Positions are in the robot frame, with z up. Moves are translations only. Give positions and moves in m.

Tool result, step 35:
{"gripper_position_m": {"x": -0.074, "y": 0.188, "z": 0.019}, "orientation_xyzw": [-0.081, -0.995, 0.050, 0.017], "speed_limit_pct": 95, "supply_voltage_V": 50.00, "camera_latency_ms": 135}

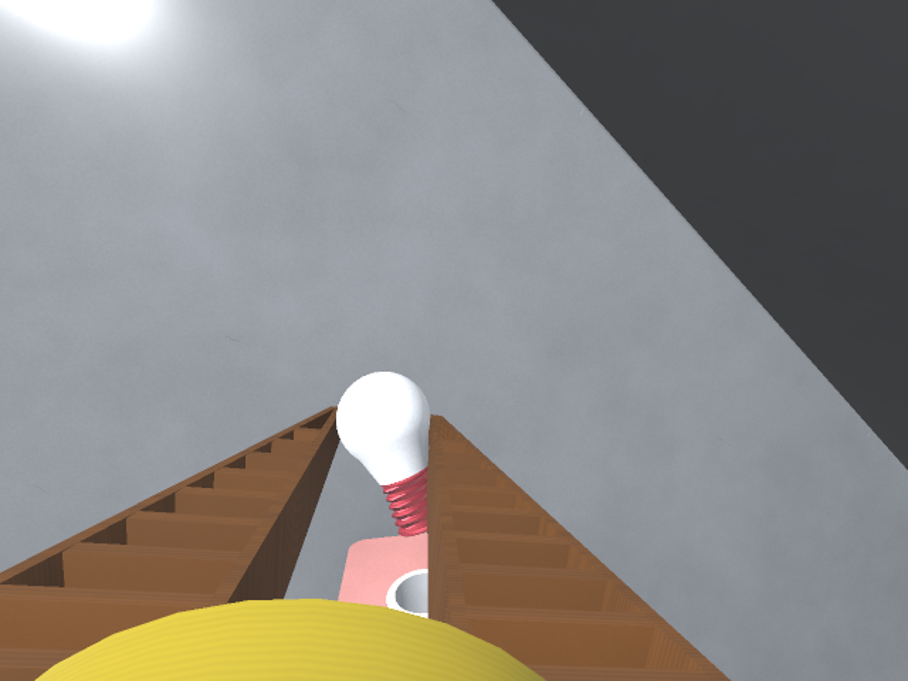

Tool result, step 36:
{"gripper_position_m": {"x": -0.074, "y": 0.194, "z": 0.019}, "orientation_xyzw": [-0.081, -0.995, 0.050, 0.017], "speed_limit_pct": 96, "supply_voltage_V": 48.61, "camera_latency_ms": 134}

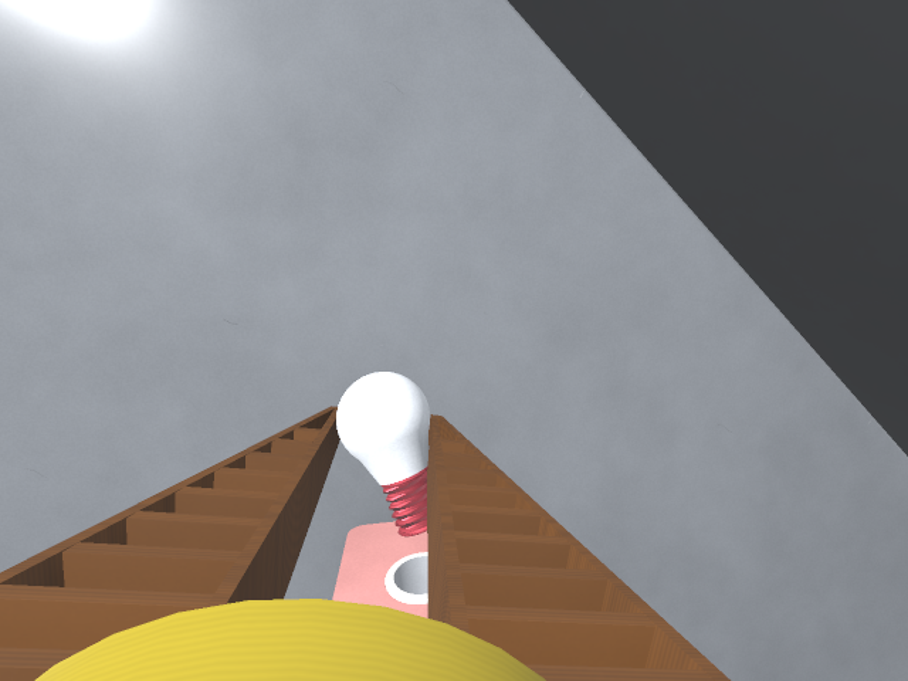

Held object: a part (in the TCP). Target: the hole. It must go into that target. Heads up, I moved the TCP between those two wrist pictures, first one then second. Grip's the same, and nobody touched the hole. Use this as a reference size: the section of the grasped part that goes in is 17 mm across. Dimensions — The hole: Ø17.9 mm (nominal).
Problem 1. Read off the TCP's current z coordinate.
0.019
